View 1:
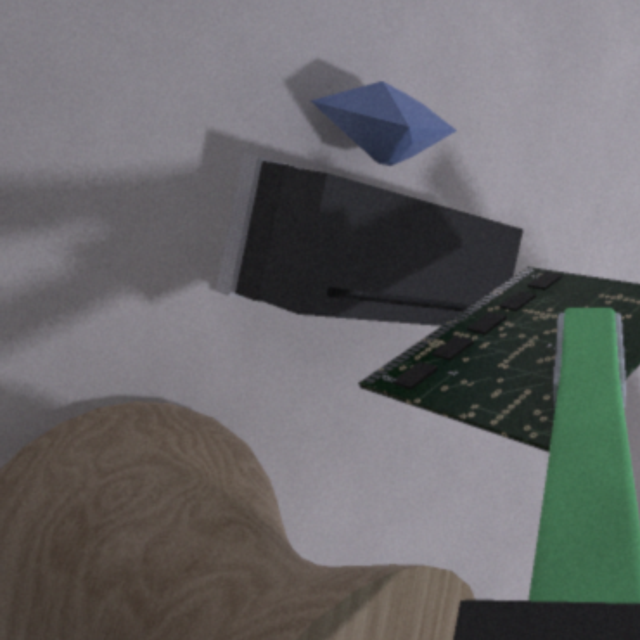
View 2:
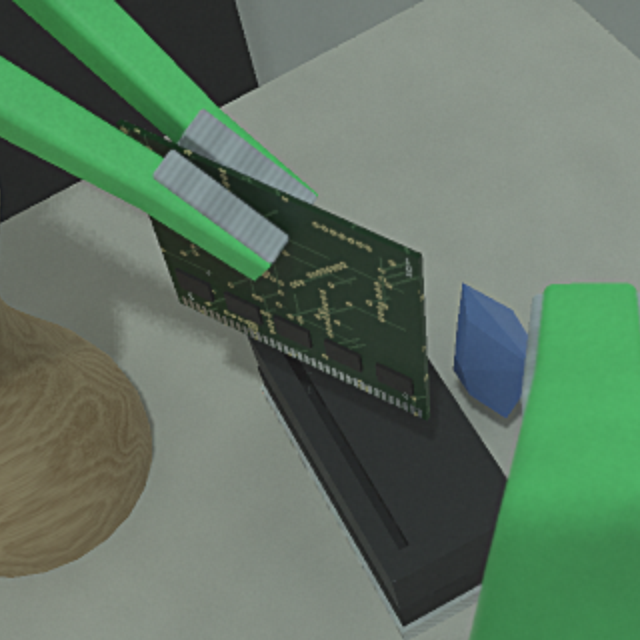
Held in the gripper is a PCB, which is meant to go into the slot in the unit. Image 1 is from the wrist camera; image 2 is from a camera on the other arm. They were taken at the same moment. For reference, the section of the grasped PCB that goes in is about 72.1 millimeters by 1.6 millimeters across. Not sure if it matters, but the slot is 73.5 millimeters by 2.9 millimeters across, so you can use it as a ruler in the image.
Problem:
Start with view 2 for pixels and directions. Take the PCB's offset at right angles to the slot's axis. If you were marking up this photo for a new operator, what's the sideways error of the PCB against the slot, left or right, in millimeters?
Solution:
Left, 3 mm
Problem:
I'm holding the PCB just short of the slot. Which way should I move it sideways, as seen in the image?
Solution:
Right.
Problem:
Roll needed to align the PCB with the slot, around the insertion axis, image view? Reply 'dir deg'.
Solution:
cw 31.8
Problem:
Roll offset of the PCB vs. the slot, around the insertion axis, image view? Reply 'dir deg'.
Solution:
ccw 31.8
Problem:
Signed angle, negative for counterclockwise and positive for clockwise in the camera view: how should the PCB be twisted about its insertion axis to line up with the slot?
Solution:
31.8°
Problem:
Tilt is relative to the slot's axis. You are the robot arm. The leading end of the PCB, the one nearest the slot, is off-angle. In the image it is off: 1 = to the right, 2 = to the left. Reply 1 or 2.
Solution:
2
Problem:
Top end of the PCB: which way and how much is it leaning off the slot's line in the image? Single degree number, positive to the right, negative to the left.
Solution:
3.1°
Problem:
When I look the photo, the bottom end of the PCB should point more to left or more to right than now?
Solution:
right
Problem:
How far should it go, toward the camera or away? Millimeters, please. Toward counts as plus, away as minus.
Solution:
+10 mm
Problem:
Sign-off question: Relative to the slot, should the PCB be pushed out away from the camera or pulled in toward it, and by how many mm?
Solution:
In toward the camera, 10 mm
